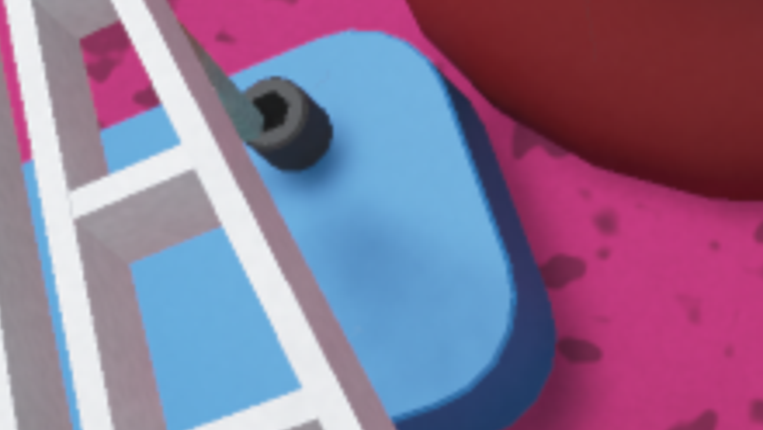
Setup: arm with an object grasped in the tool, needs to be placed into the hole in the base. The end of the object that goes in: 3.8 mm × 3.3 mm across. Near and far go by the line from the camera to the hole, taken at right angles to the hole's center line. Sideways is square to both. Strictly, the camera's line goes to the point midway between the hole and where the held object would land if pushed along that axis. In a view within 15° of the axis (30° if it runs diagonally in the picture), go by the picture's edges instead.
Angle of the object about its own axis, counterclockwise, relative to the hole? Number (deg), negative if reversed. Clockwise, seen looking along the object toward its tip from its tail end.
1
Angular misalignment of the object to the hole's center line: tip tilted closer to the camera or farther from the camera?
Farther
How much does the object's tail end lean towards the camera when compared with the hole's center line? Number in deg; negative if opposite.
10
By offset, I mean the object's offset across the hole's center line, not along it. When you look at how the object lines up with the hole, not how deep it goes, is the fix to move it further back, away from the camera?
Yes
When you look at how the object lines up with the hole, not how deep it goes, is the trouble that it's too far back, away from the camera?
No
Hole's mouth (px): (268, 111)
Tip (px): (244, 125)
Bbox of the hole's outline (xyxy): [248, 91, 289, 132]
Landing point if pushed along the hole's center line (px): (279, 155)
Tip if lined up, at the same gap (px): (234, 81)
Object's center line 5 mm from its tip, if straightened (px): (219, 102)
